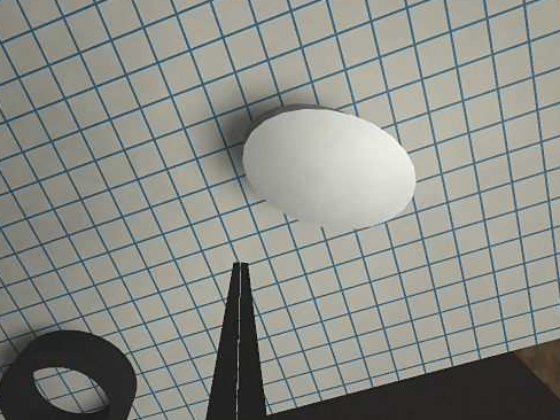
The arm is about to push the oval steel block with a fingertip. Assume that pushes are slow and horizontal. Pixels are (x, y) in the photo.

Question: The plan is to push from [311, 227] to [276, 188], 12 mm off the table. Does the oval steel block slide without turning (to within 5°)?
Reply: No
